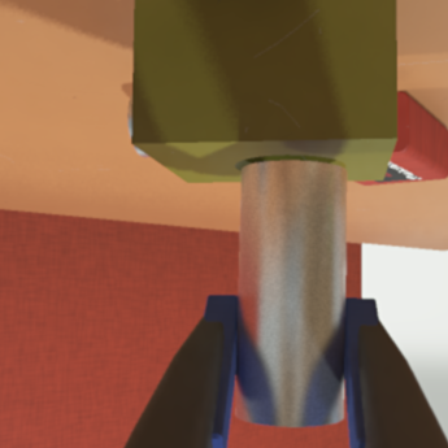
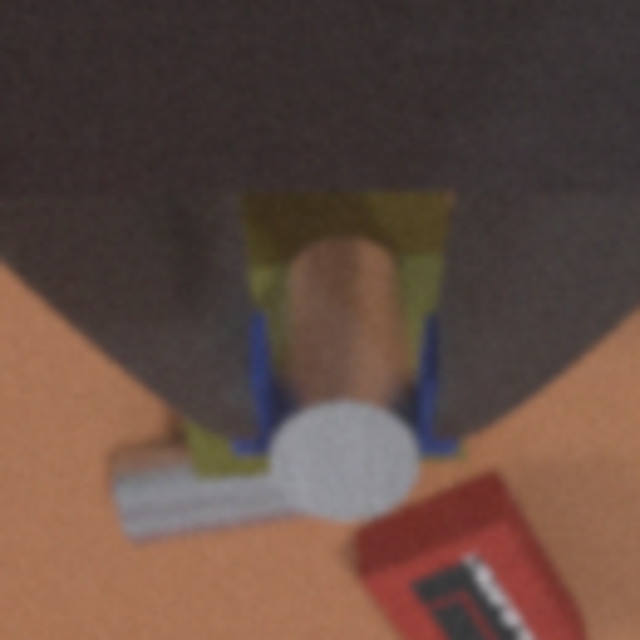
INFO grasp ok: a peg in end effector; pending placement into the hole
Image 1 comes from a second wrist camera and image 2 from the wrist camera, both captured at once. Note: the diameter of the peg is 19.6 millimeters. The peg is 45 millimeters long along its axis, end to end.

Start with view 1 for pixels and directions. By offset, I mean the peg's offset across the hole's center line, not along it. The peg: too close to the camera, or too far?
Too close
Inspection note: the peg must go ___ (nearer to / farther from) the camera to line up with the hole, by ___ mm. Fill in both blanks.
Farther from, 21.1 mm
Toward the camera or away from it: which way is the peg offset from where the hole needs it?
Toward
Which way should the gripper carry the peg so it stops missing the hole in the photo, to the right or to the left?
It should carry it to the left.
